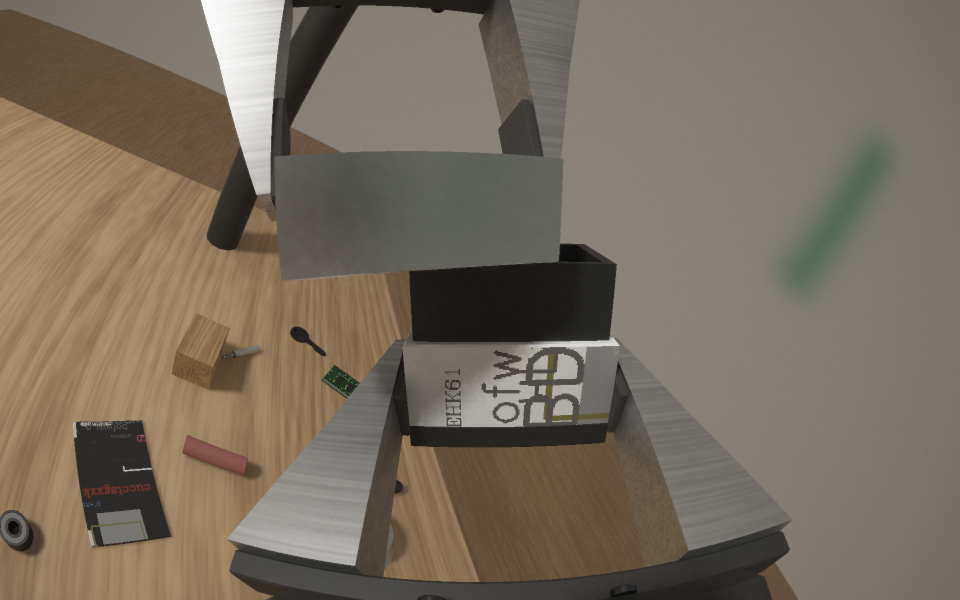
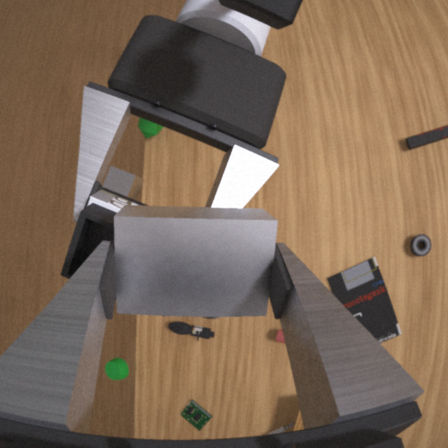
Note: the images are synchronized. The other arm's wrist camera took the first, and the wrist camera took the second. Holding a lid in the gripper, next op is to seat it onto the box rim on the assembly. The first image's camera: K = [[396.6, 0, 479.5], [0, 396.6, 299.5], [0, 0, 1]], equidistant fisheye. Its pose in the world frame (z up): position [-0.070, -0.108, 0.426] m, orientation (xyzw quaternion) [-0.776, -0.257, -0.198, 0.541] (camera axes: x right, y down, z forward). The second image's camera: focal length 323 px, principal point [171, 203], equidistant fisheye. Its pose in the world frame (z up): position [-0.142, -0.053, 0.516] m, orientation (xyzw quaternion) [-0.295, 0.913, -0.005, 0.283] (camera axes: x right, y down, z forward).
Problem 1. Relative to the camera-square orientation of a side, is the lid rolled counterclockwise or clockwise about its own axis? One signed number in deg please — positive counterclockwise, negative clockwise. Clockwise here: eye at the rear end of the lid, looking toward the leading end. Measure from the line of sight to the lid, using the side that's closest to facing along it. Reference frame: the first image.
11

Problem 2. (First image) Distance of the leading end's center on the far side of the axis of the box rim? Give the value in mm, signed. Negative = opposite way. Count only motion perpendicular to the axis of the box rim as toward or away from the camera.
-19

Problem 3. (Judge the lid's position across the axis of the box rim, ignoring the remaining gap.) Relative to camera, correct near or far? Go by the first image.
Far

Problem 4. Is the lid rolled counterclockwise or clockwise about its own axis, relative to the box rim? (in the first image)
counterclockwise

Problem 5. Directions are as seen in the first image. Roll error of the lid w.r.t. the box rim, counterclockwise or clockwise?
counterclockwise

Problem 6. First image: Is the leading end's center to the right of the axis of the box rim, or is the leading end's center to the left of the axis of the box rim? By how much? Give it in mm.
26 mm left

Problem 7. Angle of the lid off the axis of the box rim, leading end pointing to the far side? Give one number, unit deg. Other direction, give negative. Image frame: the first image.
0

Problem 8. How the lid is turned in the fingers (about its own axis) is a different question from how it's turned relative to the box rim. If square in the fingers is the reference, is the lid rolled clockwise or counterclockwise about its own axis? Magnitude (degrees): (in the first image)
0 deg
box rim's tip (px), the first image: [510, 251]
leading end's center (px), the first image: [411, 253]
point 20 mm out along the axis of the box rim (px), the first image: [510, 181]
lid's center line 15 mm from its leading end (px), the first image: [411, 191]
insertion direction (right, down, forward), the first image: [0.00, 0.96, 0.29]
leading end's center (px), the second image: [192, 250]
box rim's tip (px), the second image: [123, 266]
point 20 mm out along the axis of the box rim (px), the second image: [115, 285]
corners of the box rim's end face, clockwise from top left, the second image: [80, 210], [192, 255], [164, 316], [60, 275]
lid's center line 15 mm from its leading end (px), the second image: [194, 263]
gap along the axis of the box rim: 3 mm
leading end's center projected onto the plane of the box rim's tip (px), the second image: [192, 248]
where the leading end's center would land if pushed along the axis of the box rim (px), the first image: [412, 265]
